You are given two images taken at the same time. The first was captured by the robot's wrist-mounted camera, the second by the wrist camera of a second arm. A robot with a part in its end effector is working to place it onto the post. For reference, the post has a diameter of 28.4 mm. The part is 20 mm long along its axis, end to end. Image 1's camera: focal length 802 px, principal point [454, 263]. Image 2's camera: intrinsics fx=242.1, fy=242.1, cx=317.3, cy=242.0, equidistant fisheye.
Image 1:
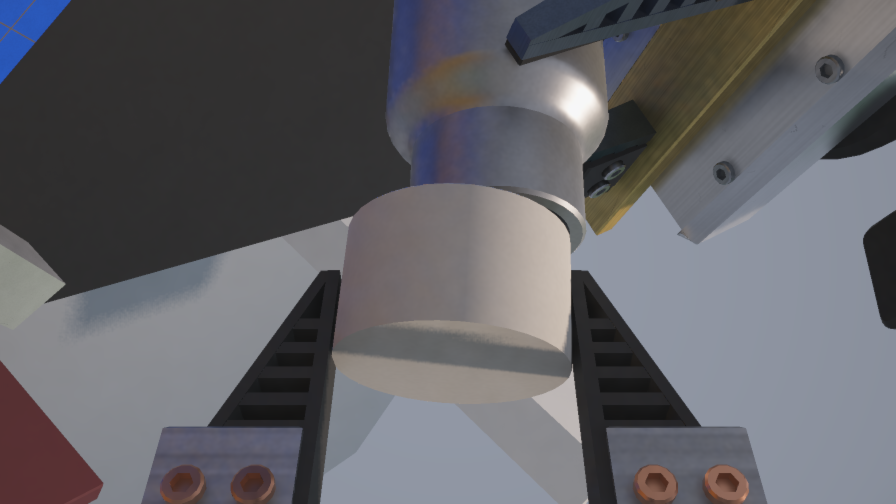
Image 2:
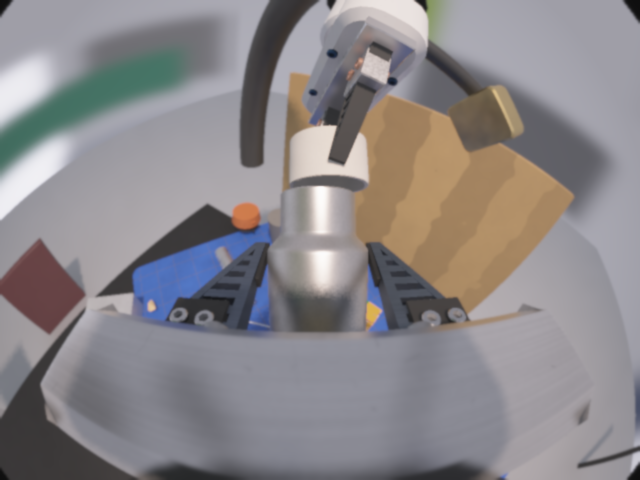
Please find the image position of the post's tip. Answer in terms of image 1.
[496, 237]

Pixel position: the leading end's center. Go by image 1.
[458, 242]

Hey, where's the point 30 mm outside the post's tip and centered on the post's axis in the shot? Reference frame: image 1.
[496, 421]

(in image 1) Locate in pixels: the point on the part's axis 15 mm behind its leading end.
[453, 335]

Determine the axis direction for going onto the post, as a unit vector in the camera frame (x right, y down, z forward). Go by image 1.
[0.02, -0.89, 0.46]

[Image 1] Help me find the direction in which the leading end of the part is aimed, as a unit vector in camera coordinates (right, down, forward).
[0.06, -0.89, 0.46]

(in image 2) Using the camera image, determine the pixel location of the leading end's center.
[329, 186]

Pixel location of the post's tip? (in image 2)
[317, 193]

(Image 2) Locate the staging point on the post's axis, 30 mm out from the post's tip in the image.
[317, 124]

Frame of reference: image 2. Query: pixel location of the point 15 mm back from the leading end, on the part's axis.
[328, 153]

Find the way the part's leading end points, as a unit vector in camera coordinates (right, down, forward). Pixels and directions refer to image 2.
[0.01, 1.00, -0.03]

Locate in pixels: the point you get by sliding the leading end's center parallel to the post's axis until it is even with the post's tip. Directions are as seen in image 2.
[329, 197]

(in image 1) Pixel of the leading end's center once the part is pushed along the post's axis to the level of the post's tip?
[459, 215]

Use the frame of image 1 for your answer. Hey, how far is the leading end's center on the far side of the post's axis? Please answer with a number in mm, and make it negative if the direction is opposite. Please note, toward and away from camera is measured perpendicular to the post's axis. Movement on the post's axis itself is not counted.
-6.5

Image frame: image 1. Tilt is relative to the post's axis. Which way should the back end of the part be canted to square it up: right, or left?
It should be canted right.

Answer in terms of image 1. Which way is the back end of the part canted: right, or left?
It's canted left.

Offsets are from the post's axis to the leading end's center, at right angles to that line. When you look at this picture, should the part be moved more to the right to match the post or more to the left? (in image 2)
left

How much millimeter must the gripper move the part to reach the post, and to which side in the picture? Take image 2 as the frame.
4.5 mm to the left

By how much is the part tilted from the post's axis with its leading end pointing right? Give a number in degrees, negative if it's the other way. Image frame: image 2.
0
